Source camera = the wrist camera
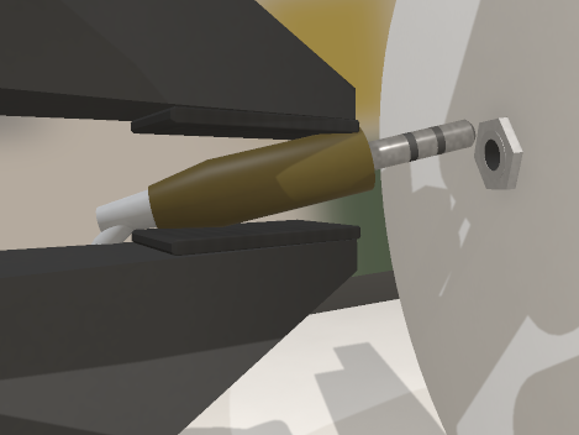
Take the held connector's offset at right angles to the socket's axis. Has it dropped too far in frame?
No
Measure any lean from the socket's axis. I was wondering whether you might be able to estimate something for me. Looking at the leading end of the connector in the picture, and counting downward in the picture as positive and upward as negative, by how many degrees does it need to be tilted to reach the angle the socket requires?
+7°
